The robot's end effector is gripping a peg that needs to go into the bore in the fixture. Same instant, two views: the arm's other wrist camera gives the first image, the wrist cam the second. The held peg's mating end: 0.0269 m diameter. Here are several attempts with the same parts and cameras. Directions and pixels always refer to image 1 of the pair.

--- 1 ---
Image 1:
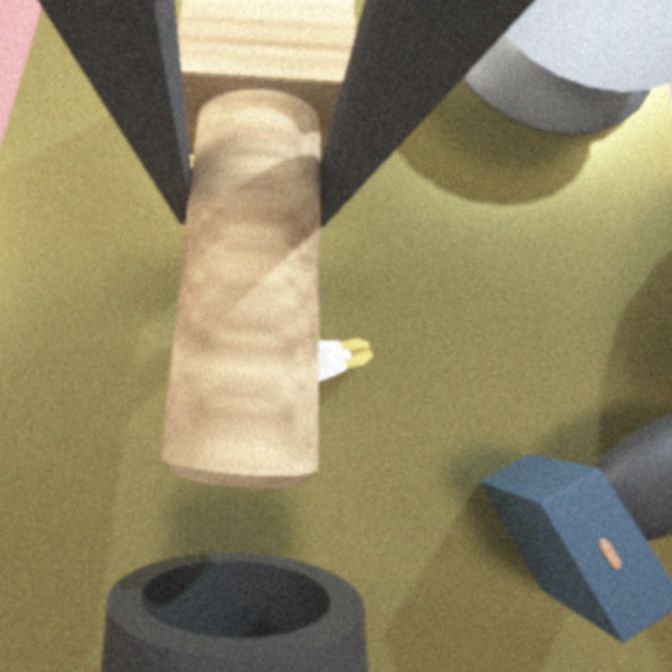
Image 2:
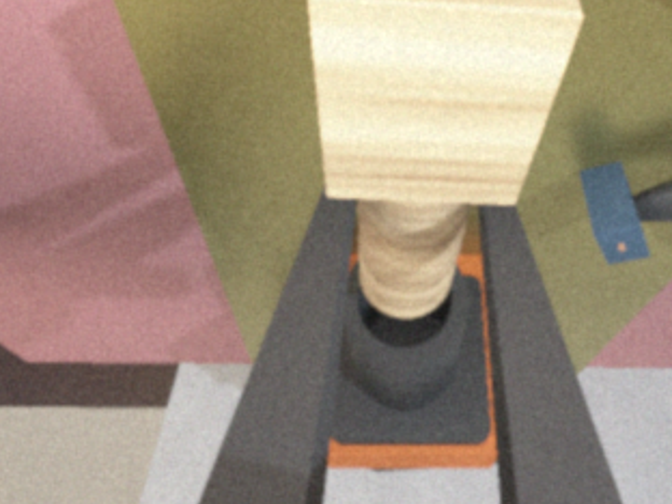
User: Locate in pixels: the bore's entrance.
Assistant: x=235, y=592

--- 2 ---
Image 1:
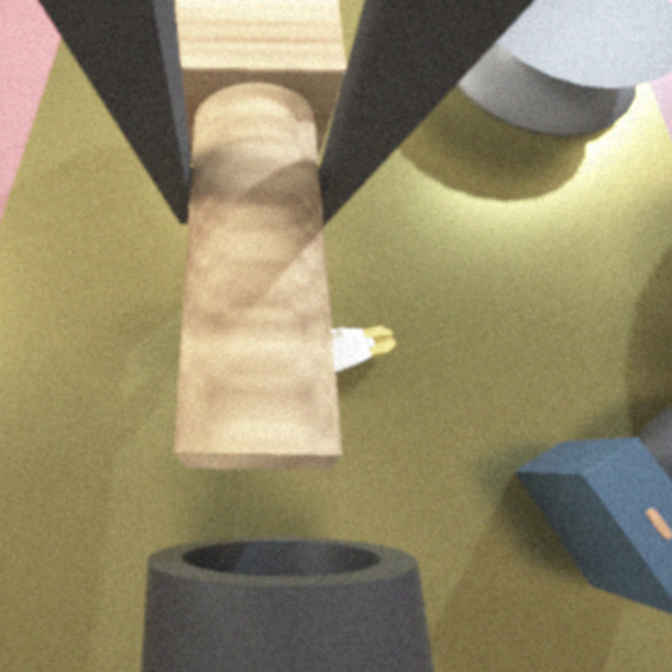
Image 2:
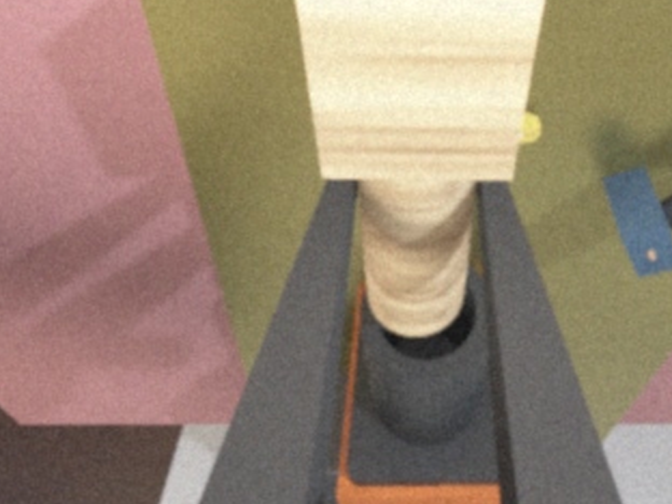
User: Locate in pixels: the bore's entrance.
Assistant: x=279, y=555
